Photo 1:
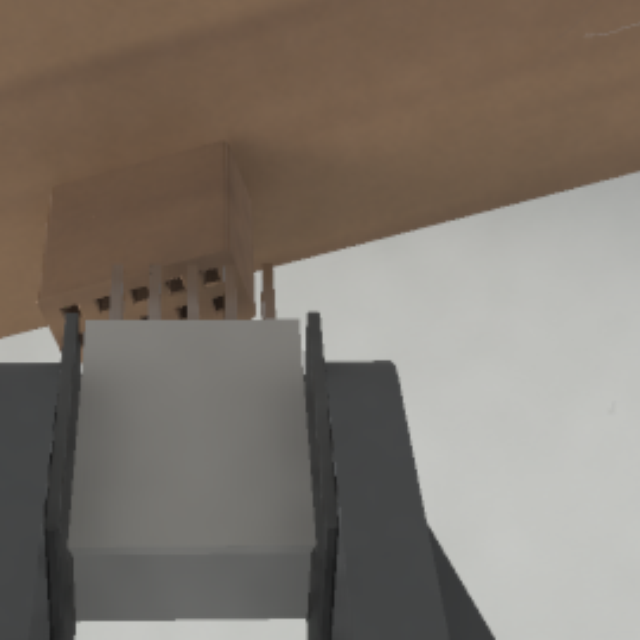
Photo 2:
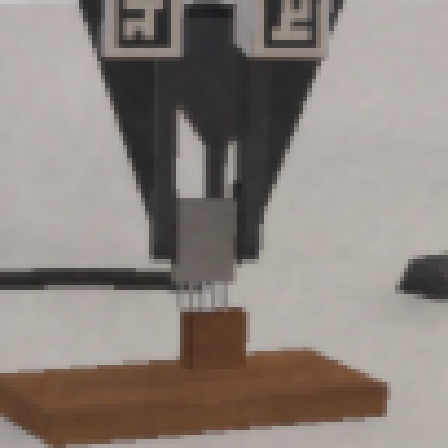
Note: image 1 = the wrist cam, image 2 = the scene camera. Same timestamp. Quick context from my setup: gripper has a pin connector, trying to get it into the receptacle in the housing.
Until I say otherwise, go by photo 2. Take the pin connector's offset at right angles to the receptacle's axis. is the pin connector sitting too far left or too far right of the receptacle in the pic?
too far left
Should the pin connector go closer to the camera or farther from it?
Farther
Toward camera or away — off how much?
3.5 mm toward the camera.
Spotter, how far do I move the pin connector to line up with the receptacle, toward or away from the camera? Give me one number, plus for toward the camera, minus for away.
-3.5 mm
